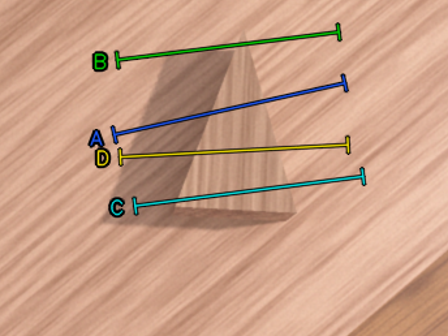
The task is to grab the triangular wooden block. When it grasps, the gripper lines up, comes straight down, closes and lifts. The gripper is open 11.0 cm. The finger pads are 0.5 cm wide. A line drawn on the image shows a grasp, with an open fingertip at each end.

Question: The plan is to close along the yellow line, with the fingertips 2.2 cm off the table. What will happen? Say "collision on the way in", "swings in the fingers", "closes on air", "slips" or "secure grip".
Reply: secure grip
